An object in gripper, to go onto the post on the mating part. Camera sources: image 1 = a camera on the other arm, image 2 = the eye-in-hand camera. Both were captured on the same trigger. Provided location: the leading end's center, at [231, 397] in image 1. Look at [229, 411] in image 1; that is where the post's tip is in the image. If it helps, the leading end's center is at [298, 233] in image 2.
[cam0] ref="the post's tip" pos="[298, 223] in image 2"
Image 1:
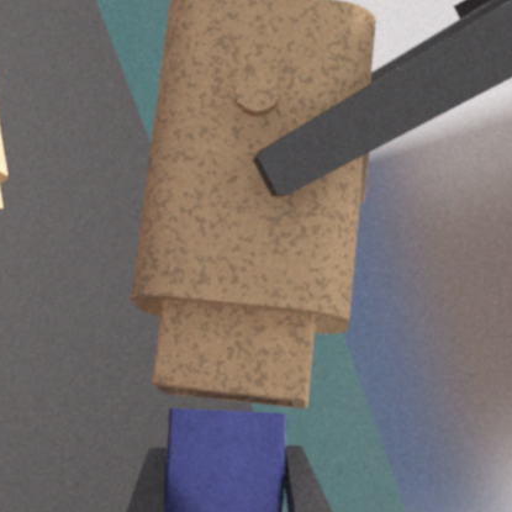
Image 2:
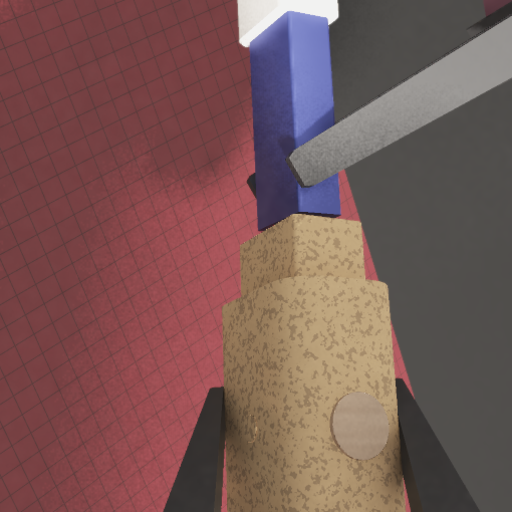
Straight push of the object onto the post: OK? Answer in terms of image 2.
Not yet. Swing the object's rear end 4.4 degrees away from the camera, pivoting on its leading end. Then push it straight on.
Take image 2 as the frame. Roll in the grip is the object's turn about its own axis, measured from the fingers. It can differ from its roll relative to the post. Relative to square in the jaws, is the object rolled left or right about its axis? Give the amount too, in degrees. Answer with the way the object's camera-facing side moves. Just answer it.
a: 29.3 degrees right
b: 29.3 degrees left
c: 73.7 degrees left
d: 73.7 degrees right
a
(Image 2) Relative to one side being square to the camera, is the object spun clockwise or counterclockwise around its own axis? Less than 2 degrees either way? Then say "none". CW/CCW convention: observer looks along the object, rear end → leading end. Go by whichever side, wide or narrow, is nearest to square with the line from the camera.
Clockwise
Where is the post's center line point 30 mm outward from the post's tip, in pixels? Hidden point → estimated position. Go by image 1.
[236, 241]
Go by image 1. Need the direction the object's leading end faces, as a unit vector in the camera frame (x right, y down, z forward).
[-0.11, 0.97, -0.21]
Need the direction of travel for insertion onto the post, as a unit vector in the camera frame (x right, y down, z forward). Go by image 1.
[-0.05, 0.98, -0.18]
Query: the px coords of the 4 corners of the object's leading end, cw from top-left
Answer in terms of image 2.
[237, 245], [293, 212], [363, 221], [302, 252]
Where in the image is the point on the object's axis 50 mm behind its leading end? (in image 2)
[310, 468]
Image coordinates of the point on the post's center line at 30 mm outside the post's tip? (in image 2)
[306, 359]
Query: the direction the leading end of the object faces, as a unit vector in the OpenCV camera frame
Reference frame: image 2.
[-0.04, -0.95, 0.31]
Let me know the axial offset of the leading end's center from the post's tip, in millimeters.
3 mm
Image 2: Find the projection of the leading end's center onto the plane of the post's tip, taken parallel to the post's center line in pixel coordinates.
[297, 222]
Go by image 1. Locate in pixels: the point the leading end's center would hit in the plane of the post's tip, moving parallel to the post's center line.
[231, 411]
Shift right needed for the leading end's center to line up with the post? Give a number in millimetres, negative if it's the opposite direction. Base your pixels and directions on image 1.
0
